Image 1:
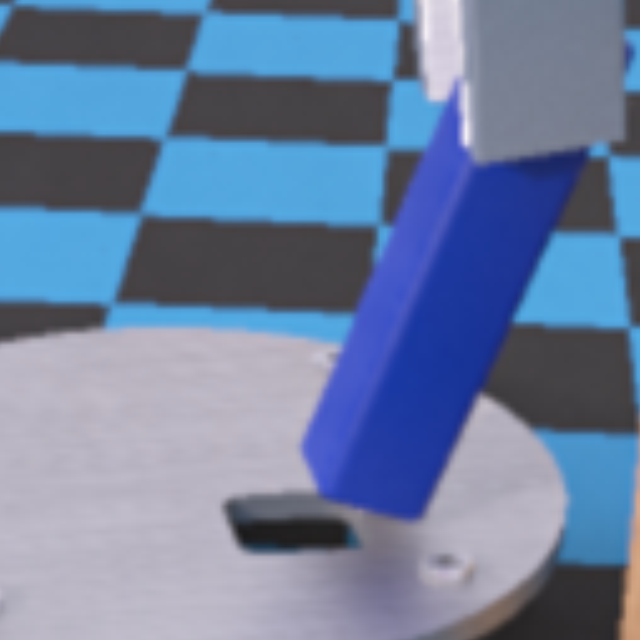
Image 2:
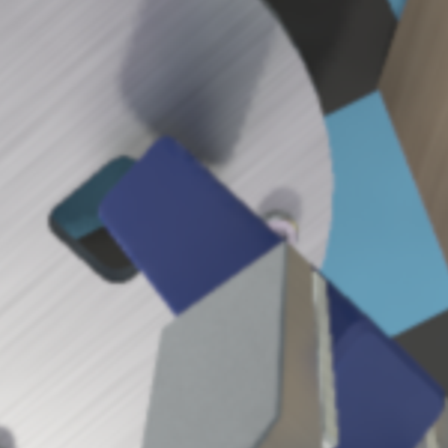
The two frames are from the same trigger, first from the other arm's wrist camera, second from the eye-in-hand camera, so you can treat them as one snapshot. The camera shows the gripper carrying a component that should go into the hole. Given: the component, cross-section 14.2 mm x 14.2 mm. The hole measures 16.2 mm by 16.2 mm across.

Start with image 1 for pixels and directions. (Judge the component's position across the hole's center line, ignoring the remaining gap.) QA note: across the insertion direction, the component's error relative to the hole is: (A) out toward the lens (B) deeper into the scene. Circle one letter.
B

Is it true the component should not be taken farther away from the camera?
Yes

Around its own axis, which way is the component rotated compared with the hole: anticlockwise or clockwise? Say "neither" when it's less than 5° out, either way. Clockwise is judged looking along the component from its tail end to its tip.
neither

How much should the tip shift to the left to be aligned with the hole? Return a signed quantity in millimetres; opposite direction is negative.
7

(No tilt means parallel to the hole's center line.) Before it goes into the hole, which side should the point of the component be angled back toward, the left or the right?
It should be angled back toward the right.

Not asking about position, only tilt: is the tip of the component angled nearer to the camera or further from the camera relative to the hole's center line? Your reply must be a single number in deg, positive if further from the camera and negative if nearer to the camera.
-3.0

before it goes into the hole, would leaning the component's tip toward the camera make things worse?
yes
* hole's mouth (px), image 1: (295, 521)
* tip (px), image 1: (358, 487)
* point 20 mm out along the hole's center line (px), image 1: (299, 367)
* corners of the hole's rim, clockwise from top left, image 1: (217, 497), (347, 488), (376, 547), (241, 557)
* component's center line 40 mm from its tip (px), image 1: (491, 185)
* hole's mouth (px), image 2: (120, 220)
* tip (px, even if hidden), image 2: (161, 201)
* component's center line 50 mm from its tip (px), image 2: (314, 366)
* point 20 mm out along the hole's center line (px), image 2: (121, 314)
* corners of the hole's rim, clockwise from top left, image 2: (37, 220), (125, 147), (202, 221), (116, 292)
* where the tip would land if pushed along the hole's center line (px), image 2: (161, 185)
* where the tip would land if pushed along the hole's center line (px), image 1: (357, 516)

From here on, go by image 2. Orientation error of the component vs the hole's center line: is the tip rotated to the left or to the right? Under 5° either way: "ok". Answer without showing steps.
left

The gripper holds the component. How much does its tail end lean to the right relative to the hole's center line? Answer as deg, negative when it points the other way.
16.4

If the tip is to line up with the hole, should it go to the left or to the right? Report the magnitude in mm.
left, 6 mm

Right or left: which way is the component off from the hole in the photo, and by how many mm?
Right, 6 mm
